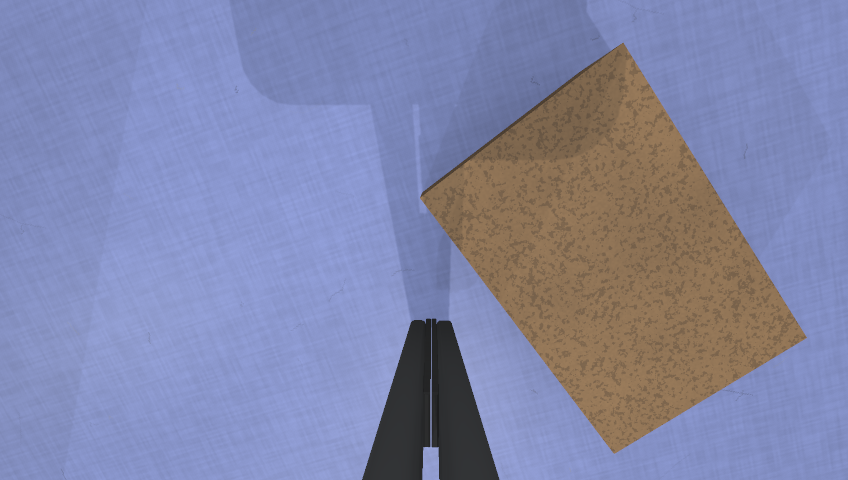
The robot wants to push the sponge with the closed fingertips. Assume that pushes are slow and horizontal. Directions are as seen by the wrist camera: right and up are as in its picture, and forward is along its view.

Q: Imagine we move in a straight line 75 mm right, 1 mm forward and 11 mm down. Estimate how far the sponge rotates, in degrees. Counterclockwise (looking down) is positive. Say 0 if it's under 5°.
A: 30
